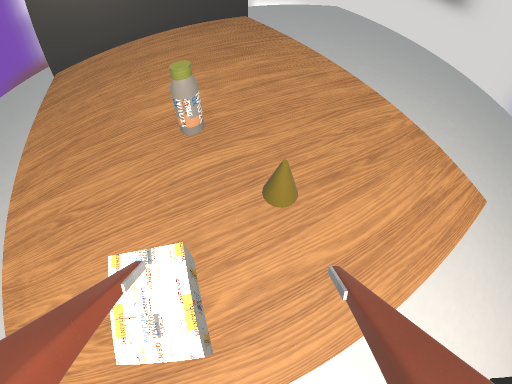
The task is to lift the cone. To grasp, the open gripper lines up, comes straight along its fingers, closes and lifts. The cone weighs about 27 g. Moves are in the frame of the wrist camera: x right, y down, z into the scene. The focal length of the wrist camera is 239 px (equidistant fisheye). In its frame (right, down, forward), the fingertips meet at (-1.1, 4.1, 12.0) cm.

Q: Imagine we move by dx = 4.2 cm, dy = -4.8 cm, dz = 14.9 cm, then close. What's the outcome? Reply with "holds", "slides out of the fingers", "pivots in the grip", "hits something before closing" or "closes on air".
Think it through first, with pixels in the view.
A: Open fingertips: (238, 184) and (325, 185)
Their height above the table: 1.7 cm
Way in: clear.
The fingers overlap it by 1.5 cm from their tips.
Width at the pads: 3.0 cm
Once gripped, the pads press on it about 25° from head-on.
Weight: about 27 g
Center of mass: (281, 184)
The pads can hold that.
Answer: holds

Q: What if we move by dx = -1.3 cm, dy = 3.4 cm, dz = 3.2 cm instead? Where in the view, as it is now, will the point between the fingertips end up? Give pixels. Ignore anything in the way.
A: (220, 300)

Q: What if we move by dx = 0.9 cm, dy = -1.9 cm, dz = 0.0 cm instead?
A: (251, 235)

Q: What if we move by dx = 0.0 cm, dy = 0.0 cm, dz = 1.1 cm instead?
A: (236, 264)

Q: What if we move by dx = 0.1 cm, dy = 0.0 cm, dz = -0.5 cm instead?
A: (236, 274)
